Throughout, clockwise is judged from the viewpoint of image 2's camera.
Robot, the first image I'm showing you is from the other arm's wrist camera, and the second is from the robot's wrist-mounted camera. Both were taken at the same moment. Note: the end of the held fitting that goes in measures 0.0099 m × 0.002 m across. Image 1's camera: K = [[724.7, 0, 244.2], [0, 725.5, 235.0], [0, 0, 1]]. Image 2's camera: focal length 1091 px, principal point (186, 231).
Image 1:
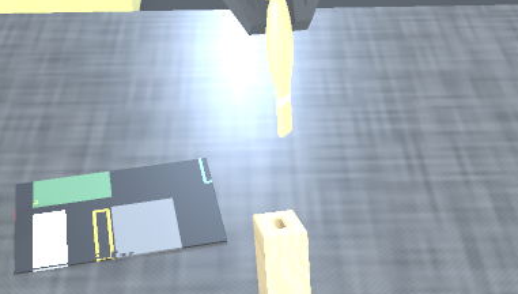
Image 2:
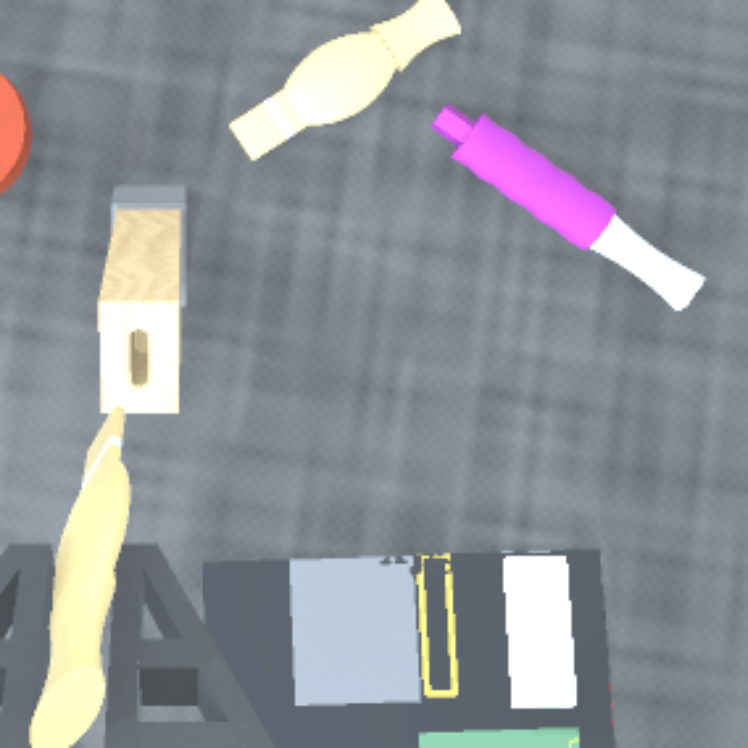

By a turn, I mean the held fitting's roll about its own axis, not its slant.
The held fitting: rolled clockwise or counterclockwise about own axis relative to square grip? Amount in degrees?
clockwise, 28 degrees

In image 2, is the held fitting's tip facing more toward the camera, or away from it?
away
